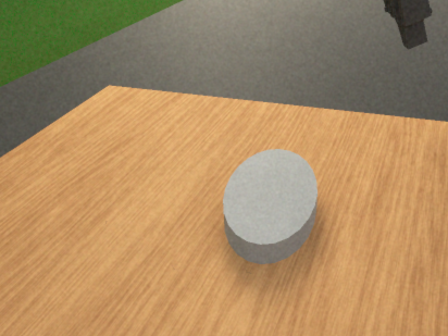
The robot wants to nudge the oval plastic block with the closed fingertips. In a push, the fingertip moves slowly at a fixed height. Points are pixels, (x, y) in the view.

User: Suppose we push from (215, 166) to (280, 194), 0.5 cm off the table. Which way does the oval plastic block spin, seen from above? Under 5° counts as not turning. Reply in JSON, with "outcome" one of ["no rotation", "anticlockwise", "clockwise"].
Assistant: {"outcome": "clockwise"}
